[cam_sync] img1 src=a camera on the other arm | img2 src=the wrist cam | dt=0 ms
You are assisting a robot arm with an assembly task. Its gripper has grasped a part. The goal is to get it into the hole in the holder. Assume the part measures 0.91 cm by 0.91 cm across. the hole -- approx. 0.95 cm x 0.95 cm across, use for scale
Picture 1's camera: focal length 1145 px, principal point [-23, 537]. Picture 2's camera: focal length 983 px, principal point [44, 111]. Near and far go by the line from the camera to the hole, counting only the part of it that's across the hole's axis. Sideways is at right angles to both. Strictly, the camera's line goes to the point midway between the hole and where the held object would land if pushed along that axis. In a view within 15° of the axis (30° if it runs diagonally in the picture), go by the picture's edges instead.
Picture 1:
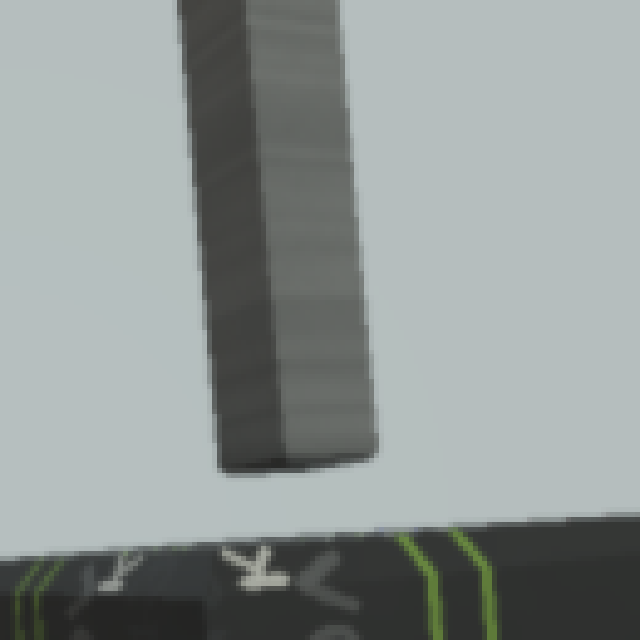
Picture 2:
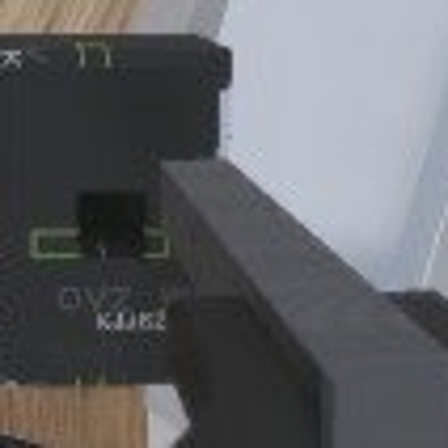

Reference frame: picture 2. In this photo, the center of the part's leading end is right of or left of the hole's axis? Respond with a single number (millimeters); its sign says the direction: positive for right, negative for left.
12

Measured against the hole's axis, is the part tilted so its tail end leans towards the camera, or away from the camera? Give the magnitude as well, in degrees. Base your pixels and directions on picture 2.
towards, 1°

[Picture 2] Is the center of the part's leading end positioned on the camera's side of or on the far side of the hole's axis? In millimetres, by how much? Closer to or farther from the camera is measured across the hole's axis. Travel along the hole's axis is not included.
camera's side, 1 mm

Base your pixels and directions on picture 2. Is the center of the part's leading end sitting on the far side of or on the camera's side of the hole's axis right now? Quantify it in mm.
camera's side, 1 mm

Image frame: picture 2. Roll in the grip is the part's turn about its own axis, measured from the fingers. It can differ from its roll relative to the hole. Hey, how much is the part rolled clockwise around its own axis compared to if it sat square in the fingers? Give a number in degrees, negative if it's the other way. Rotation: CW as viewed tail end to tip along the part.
-1

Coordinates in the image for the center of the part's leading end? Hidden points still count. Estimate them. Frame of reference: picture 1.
[297, 468]

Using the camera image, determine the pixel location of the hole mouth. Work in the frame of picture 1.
[235, 542]

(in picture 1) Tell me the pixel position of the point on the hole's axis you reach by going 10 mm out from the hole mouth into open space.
[224, 406]

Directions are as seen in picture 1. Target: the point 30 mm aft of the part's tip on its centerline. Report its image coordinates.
[265, 106]

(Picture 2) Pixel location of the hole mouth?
[111, 225]

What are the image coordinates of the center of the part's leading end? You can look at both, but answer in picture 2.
[192, 191]

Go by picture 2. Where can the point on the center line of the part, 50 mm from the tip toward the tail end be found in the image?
[303, 325]

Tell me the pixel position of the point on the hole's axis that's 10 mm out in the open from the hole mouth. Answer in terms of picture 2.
[119, 246]

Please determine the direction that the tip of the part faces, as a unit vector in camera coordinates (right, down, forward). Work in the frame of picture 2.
[-0.04, -0.15, 0.99]

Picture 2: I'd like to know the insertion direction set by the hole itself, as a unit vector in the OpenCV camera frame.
[-0.03, -0.16, 0.99]

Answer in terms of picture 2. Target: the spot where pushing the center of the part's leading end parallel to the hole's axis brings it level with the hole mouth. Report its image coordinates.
[185, 182]

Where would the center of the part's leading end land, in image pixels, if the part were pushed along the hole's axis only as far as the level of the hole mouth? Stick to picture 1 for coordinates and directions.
[302, 535]
